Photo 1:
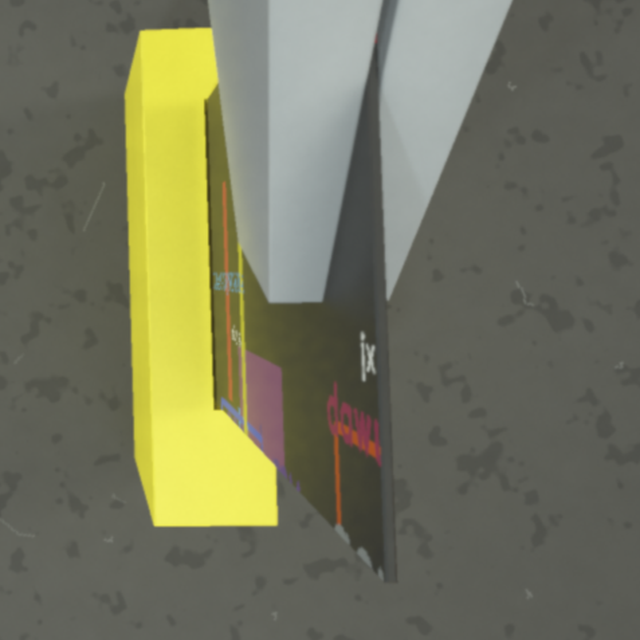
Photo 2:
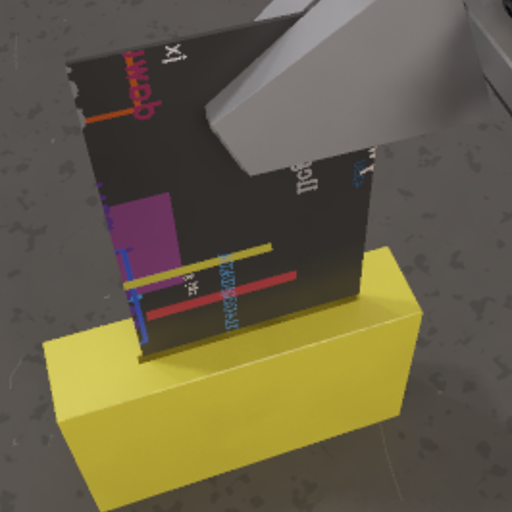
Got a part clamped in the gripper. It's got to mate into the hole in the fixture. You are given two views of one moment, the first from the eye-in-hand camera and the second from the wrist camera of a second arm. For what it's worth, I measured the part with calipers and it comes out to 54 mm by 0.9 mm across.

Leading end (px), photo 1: [214, 250]
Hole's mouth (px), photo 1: [215, 253]
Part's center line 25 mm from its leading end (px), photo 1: [239, 246]
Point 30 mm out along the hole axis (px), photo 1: [248, 249]
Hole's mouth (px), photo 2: [252, 326]
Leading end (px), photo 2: [253, 323]
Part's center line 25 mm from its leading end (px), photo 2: [249, 259]
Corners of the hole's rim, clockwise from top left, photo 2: [137, 355], [357, 291], [361, 299], [139, 364]
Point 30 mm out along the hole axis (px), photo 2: [247, 250]
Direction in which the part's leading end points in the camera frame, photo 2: [0.00, 0.64, 0.77]
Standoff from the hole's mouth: 1.0 mm
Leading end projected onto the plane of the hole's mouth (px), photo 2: [253, 325]
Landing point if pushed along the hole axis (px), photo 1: [213, 250]

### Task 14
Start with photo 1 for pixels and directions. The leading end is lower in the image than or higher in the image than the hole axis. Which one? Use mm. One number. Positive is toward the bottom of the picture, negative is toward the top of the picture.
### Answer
-0.5

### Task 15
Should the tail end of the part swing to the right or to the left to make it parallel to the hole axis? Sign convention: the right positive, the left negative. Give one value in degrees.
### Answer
+0.6

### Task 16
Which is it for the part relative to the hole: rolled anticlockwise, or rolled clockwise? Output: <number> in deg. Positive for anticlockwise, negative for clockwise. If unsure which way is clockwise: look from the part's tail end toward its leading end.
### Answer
0.0

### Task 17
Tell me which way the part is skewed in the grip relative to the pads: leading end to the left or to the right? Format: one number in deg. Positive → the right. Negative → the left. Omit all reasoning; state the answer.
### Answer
+0.6

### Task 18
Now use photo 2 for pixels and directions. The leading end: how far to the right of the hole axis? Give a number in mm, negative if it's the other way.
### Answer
+0.4

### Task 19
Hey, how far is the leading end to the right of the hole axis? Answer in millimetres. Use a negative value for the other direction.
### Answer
+0.4
